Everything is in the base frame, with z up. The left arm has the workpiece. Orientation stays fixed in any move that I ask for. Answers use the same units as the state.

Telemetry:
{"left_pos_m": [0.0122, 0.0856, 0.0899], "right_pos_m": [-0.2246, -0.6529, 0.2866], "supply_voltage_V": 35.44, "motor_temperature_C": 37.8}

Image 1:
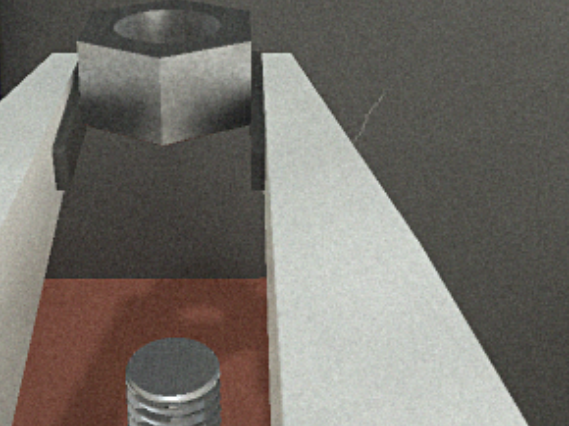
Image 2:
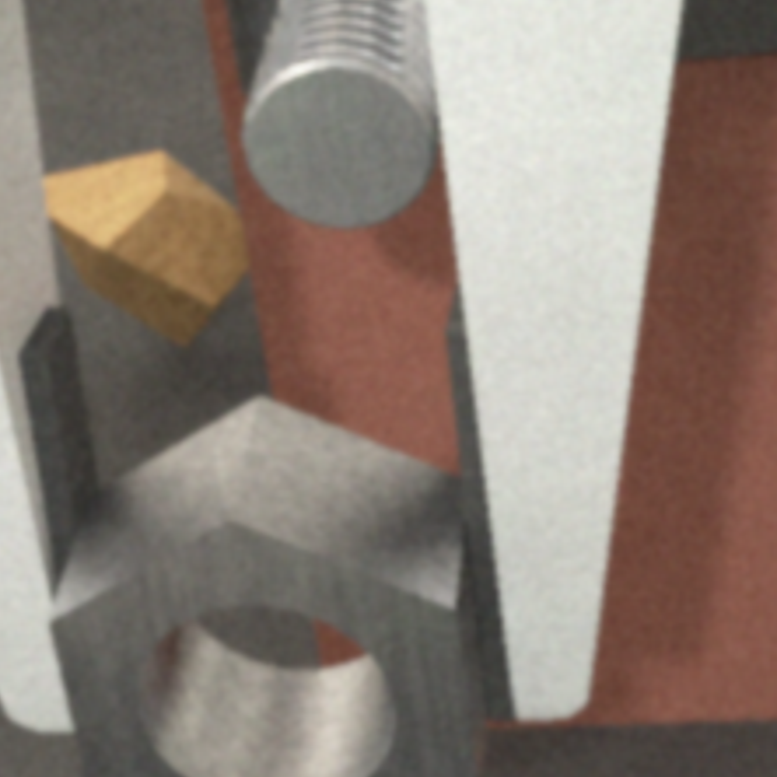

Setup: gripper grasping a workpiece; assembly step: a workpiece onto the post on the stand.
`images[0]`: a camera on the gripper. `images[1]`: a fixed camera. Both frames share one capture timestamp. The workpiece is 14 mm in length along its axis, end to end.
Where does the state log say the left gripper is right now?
[0.0122, 0.0856, 0.0899]
